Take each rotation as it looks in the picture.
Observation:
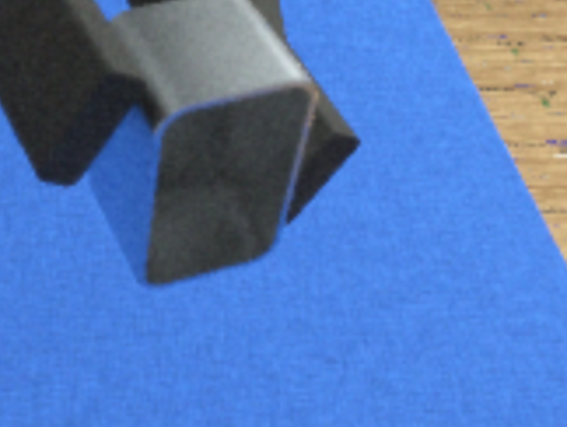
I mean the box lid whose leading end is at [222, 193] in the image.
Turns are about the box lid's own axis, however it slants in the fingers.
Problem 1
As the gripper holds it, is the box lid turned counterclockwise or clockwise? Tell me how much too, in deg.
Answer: counterclockwise, 31°

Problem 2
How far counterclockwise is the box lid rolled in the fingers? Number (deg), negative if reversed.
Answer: 31
